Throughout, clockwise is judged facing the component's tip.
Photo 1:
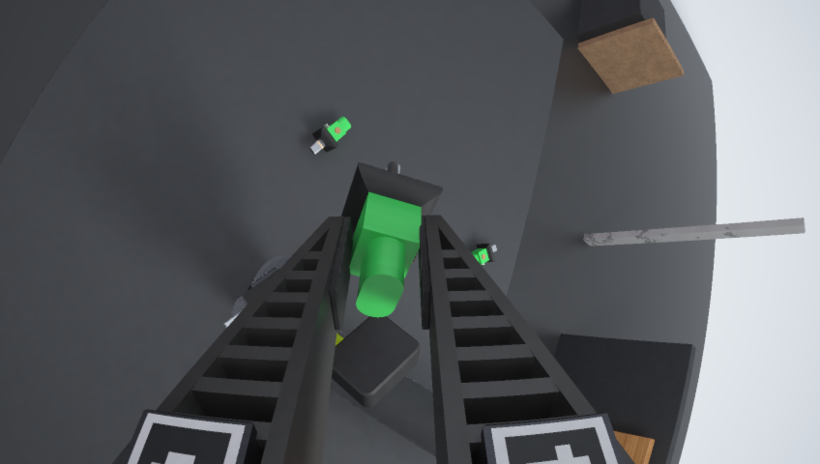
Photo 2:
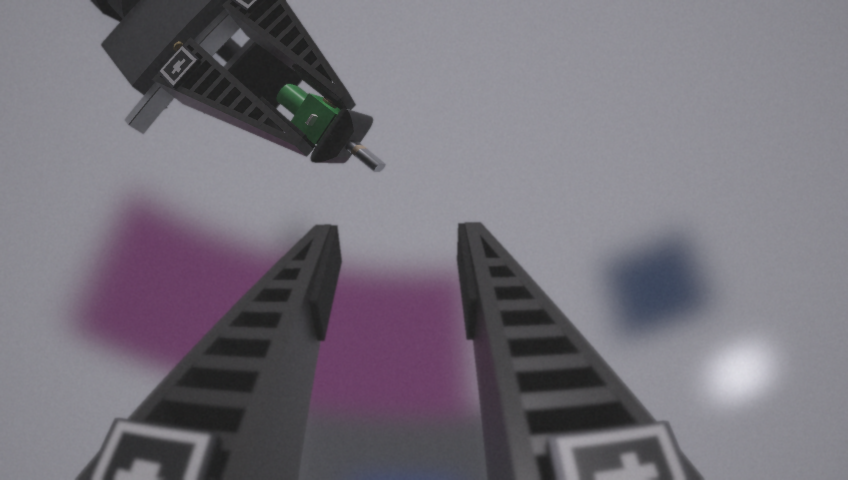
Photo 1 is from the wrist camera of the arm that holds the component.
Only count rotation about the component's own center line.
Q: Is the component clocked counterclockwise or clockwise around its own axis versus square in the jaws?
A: Counterclockwise
